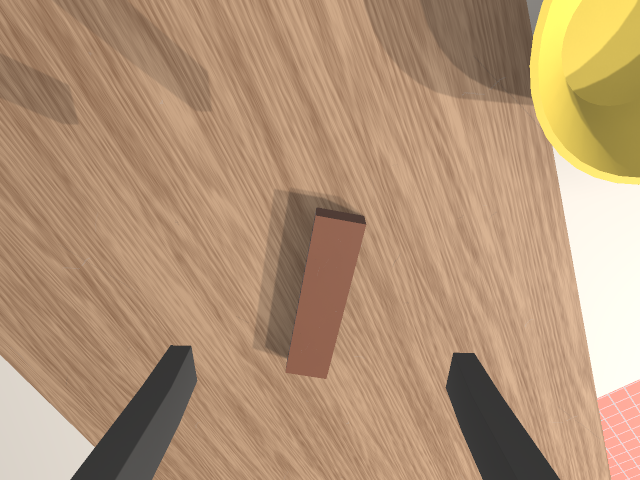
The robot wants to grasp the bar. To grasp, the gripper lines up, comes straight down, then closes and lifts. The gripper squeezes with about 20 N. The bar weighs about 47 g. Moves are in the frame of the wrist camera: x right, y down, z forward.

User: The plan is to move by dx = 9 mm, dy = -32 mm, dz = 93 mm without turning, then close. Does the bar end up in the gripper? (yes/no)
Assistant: yes

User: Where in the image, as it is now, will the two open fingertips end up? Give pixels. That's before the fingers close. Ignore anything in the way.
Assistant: (256, 267) and (413, 271)

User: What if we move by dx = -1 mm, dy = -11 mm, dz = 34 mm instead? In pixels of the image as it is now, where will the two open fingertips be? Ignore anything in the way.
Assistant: (215, 319) and (422, 324)

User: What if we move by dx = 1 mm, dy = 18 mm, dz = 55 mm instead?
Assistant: (229, 362) and (415, 367)

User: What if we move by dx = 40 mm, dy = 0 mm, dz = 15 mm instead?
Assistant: (297, 352) and (529, 359)

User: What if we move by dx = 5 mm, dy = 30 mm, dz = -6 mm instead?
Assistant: (202, 447) and (467, 455)
